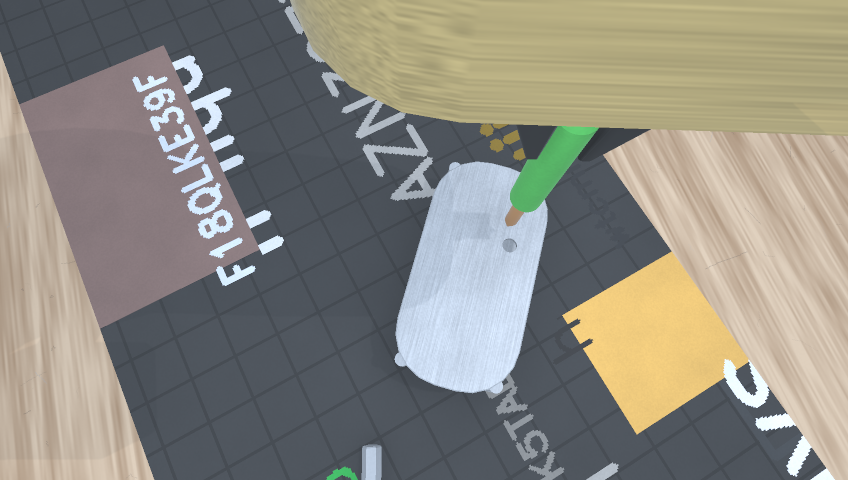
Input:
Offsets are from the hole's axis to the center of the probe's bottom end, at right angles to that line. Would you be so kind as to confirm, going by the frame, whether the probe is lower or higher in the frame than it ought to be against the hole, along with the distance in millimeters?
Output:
Higher, 5.7 mm
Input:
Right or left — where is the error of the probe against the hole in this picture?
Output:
Left
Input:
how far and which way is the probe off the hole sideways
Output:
1.9 mm left
